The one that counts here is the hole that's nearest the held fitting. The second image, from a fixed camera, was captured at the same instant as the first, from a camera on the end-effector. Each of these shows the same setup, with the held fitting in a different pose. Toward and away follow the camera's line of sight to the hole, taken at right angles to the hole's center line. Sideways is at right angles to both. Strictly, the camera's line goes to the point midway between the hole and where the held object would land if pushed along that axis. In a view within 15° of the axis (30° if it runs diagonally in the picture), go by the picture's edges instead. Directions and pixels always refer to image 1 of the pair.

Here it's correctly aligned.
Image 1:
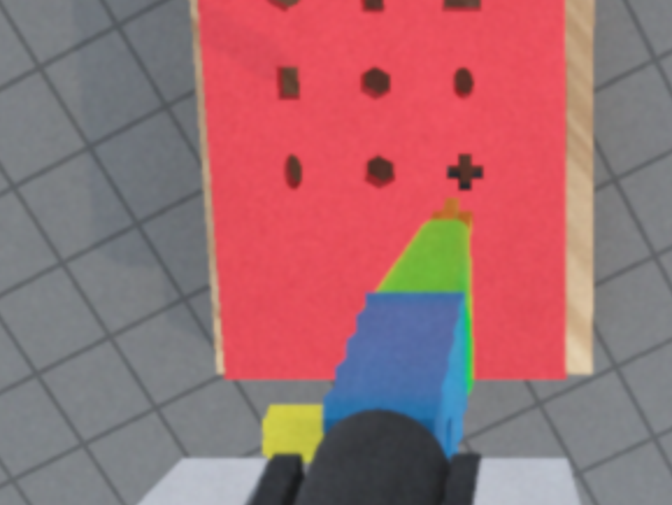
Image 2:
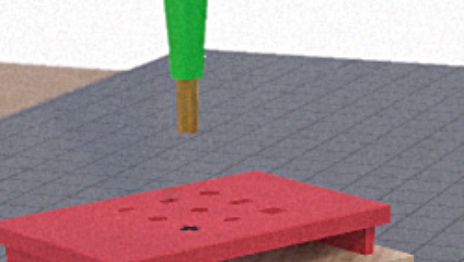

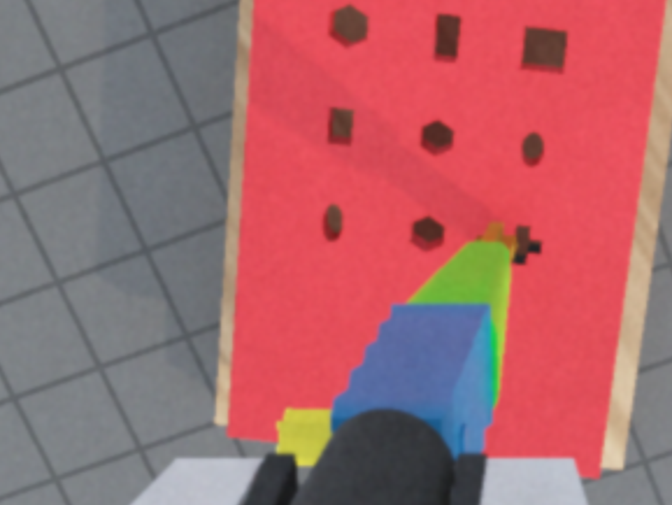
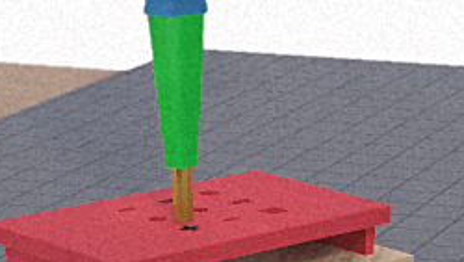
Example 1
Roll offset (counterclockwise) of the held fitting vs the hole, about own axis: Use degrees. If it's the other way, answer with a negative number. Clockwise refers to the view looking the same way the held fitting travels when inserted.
8
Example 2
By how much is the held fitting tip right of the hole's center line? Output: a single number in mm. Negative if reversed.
-3.1
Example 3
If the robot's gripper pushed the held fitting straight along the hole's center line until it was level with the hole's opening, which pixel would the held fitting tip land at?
(497, 237)

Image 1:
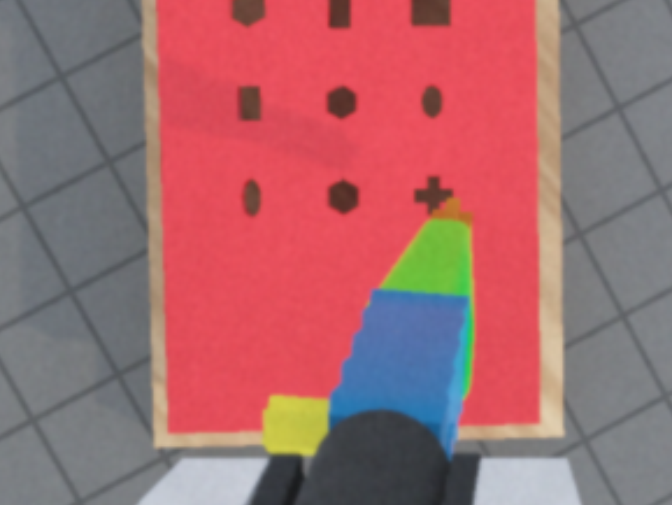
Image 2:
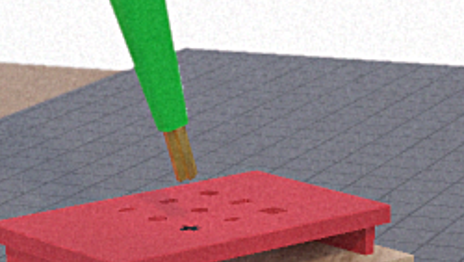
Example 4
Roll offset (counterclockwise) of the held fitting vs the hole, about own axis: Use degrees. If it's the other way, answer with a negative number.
-5
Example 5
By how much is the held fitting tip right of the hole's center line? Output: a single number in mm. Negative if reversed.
2.4
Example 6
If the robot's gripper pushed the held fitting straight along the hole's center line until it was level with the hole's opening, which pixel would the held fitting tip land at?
(452, 212)

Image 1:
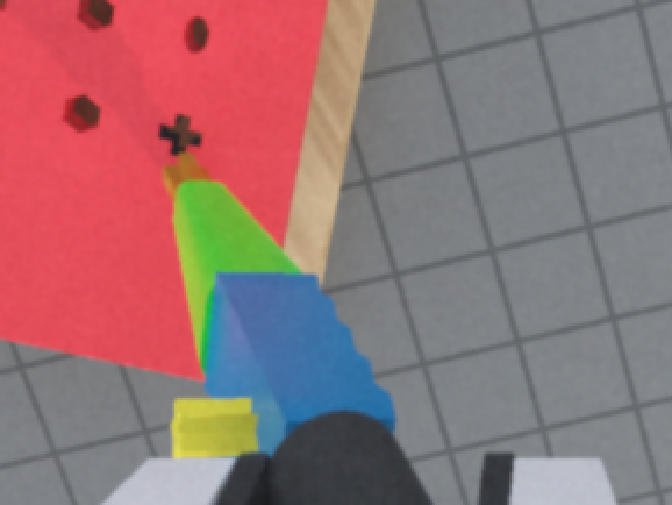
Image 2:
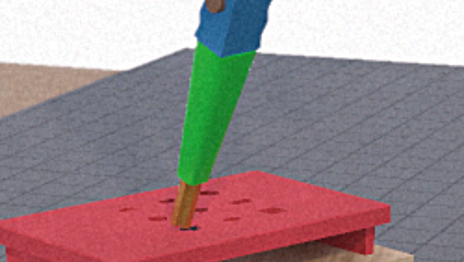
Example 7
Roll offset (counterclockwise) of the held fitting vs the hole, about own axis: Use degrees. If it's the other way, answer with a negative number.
3
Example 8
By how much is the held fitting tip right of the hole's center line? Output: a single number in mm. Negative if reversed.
0.6
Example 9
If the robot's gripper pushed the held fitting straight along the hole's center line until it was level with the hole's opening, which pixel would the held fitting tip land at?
(187, 167)

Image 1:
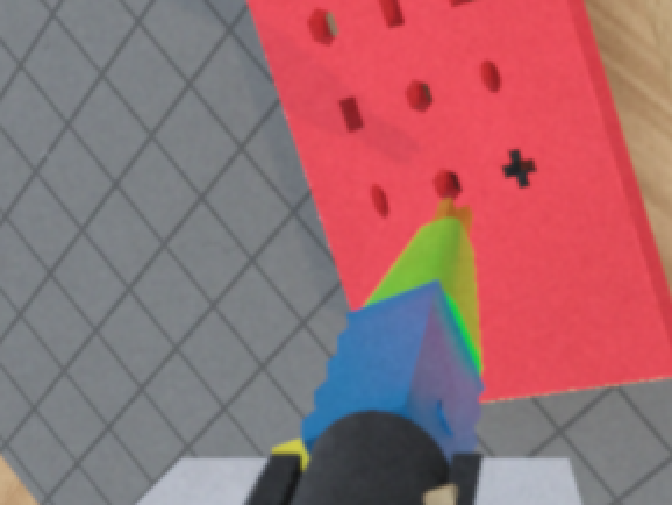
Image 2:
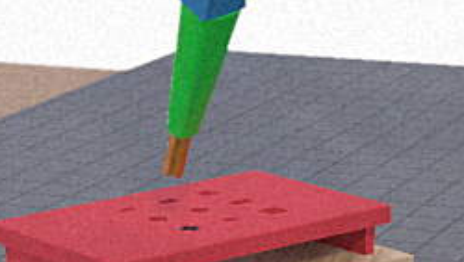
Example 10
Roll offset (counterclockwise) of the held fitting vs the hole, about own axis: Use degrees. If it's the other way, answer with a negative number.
3
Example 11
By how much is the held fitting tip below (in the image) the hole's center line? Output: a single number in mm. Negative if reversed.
1.6
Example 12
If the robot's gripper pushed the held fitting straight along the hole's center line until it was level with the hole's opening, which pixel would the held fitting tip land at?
(506, 189)
